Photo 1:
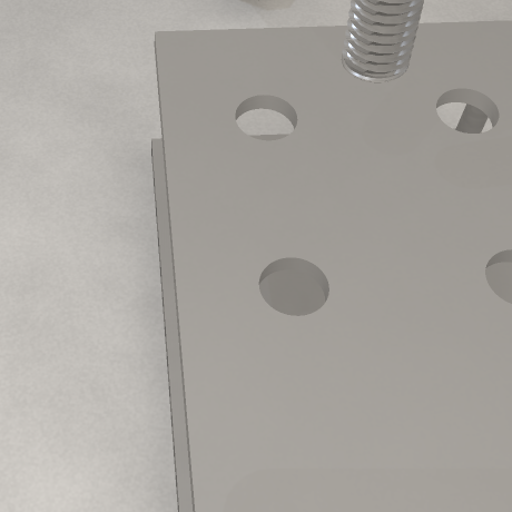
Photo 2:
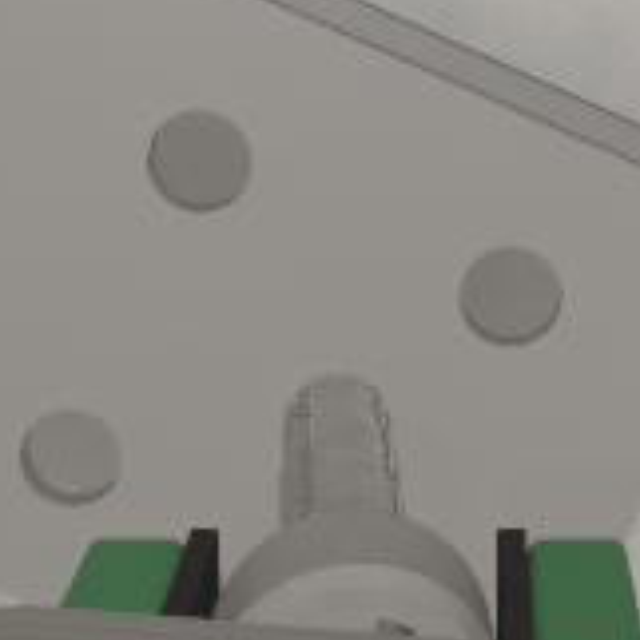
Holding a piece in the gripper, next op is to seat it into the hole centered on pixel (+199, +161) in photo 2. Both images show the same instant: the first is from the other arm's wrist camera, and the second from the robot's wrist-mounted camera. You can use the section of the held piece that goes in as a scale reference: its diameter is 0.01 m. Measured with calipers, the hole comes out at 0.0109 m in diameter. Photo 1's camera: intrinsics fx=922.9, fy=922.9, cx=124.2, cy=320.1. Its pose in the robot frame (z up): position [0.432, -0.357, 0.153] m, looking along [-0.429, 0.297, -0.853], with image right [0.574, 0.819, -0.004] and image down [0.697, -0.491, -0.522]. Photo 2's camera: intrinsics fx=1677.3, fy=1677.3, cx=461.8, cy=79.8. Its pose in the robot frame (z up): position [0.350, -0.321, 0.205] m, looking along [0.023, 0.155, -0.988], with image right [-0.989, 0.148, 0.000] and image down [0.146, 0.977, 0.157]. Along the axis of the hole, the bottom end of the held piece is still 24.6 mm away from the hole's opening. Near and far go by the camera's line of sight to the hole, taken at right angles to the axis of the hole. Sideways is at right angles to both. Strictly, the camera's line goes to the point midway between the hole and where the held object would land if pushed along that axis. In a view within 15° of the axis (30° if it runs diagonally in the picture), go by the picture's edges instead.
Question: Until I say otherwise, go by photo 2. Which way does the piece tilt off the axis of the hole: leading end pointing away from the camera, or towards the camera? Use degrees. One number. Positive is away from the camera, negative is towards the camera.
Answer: 2

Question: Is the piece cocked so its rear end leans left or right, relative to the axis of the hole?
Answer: Right

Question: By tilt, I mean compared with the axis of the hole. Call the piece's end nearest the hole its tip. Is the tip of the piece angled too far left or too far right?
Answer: Too far left

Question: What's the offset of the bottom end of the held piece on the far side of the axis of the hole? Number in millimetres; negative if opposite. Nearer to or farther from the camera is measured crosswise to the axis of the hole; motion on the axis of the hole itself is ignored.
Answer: 12

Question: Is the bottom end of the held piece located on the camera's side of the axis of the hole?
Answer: No
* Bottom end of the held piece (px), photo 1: (374, 62)
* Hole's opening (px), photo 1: (294, 286)
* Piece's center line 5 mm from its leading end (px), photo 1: (380, 33)
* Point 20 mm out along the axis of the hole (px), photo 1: (316, 205)
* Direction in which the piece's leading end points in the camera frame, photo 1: [0.05, 0.59, 0.80]
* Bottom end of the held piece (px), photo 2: (336, 422)
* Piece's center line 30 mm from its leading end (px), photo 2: (346, 565)
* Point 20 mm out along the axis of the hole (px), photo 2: (166, 205)
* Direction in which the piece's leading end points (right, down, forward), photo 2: [-0.10, -0.15, 0.98]
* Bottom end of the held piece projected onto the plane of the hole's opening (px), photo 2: (353, 339)
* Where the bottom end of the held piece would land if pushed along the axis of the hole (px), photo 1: (341, 173)

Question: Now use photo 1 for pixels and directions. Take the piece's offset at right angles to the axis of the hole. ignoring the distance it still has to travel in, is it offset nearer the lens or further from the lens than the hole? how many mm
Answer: further from the lens, 25 mm

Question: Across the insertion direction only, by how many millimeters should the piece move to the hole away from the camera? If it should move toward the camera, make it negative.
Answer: -25 mm

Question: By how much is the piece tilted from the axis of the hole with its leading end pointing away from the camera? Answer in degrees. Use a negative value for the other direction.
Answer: -4

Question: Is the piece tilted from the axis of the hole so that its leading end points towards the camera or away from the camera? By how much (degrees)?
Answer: Towards, 4 deg
